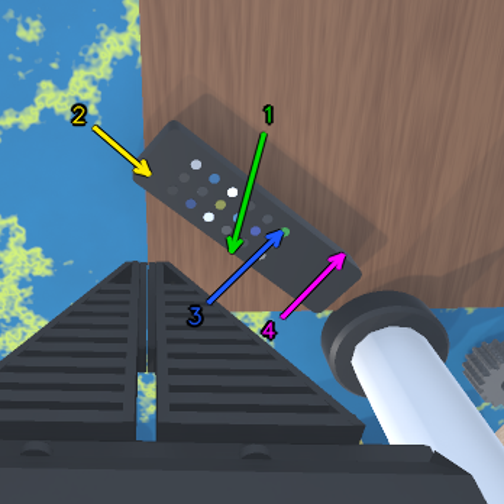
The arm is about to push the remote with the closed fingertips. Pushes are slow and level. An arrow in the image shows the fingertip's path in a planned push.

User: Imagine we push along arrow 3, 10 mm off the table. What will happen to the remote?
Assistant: It slides, and turns counterclockwise by about 25° (seen from above).
